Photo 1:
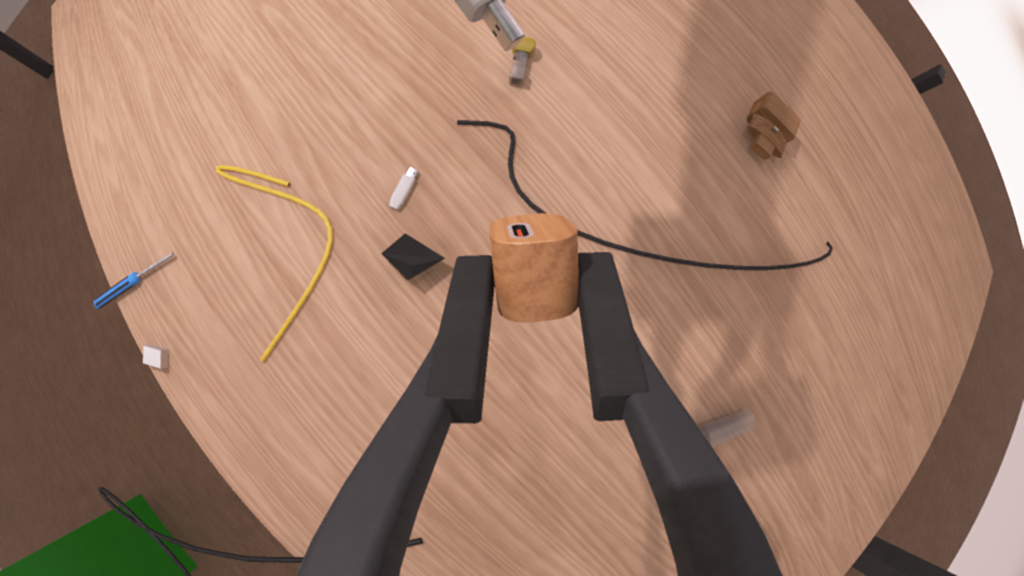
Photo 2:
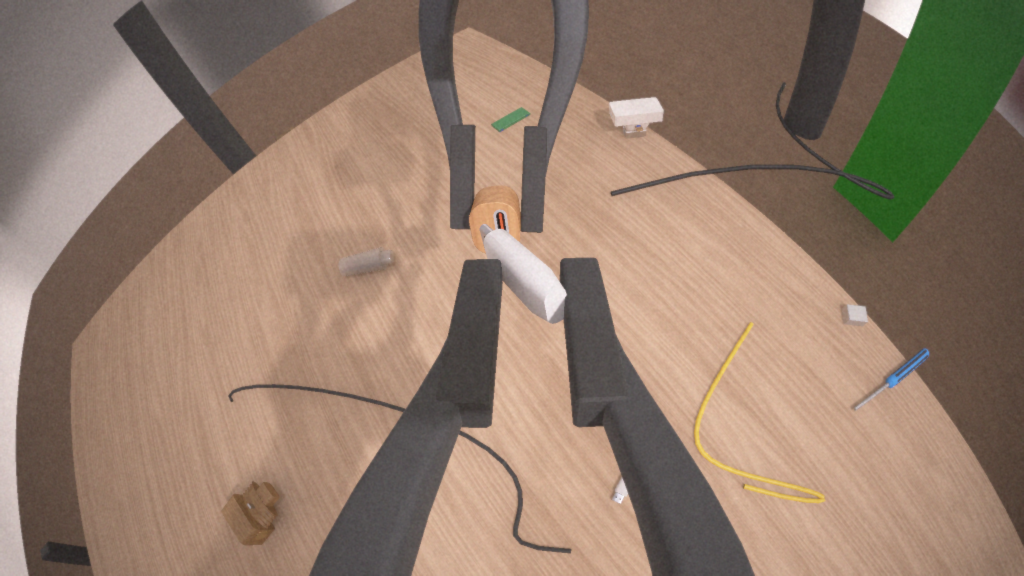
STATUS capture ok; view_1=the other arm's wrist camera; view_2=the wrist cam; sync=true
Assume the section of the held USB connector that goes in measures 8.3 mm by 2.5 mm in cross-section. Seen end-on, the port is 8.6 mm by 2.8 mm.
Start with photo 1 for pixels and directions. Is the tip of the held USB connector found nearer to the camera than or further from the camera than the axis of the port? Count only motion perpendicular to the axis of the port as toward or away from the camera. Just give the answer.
Nearer

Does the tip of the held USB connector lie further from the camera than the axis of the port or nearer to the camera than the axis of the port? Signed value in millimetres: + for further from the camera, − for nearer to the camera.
-12

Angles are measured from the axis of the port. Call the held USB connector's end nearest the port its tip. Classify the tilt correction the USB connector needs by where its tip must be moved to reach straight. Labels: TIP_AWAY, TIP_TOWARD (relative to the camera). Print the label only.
TIP_TOWARD

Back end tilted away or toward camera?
toward

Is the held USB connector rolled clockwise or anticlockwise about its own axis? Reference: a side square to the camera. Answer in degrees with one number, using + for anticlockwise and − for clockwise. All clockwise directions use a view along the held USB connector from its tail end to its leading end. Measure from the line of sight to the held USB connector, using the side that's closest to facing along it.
+15

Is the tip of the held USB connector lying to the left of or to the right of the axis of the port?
Right

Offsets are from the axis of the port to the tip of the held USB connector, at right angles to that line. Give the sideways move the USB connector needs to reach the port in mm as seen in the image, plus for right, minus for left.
-2 mm

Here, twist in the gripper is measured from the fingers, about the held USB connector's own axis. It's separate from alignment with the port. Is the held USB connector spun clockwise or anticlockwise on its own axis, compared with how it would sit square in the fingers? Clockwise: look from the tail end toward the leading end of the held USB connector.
Anticlockwise
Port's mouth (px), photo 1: (520, 230)
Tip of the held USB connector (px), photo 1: (515, 44)
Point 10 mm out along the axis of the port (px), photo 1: (516, 179)
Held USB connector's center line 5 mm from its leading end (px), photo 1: (497, 18)
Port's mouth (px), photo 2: (501, 223)
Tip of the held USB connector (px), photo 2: (486, 238)
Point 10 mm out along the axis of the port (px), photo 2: (499, 237)
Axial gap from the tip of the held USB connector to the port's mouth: 33 mm
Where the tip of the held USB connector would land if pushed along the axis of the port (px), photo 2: (495, 190)
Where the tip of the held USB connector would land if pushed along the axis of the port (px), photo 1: (530, 250)
